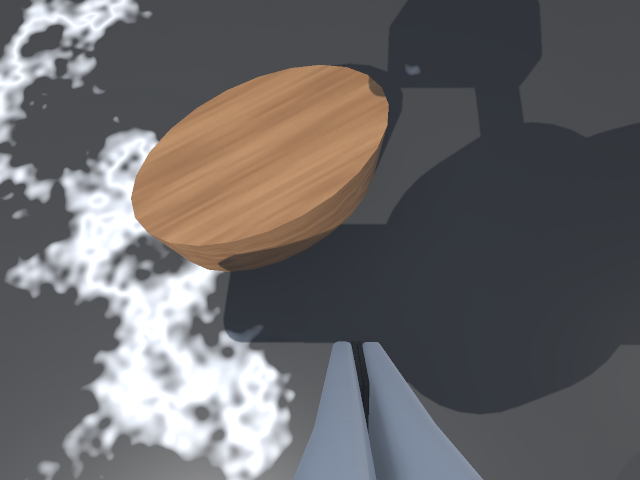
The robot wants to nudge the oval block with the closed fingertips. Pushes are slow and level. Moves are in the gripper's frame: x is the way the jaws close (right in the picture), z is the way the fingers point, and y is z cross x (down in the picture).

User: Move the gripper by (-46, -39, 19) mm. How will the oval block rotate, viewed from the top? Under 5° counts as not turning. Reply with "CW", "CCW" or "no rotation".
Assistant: CW
